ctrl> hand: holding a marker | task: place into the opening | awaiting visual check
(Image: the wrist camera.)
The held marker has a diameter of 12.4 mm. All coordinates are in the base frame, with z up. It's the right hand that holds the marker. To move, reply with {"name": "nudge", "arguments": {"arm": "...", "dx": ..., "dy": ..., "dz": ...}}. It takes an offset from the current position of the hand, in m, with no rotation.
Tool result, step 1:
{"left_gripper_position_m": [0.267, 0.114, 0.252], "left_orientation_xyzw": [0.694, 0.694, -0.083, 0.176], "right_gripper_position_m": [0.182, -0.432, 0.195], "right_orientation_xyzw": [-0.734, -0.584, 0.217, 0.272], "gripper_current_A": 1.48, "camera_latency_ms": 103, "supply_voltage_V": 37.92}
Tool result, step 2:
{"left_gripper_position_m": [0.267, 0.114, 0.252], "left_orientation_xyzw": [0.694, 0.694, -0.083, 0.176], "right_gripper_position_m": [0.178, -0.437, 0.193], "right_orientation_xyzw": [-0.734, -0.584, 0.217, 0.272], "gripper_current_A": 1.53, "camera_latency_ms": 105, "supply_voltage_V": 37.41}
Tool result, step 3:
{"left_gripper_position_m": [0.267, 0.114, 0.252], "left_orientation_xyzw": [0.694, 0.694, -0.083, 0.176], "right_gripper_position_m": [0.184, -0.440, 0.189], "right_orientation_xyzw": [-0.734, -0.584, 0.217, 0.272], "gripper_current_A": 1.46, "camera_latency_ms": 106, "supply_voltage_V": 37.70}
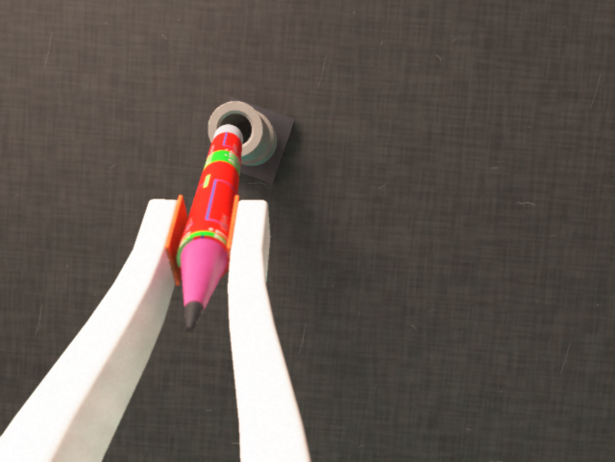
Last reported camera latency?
106 ms

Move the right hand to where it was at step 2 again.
{"name": "nudge", "arguments": {"arm": "right", "dx": -0.006, "dy": 0.003, "dz": 0.004}}

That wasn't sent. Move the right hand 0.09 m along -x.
{"name": "nudge", "arguments": {"arm": "right", "dx": -0.090, "dy": 0.000, "dz": 0.000}}
